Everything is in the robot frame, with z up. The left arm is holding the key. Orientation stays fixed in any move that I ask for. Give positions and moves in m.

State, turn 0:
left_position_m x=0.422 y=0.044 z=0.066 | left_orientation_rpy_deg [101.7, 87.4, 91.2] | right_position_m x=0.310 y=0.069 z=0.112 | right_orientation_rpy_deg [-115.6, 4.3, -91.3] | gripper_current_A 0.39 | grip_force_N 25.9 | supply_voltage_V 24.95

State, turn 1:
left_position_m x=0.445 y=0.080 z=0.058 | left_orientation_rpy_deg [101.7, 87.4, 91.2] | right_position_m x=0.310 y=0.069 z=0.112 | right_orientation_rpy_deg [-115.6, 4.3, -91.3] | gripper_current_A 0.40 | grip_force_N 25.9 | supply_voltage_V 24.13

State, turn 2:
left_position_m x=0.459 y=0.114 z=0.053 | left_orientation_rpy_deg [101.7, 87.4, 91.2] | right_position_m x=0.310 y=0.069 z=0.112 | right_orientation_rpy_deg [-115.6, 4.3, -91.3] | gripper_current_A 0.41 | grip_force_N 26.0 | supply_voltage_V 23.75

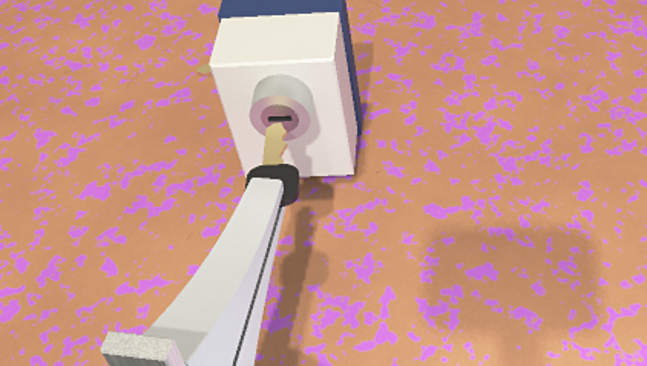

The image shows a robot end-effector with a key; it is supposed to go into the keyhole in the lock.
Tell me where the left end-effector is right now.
x=0.459 y=0.114 z=0.053

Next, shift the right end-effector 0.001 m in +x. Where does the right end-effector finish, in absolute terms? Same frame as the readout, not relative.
x=0.311 y=0.069 z=0.112
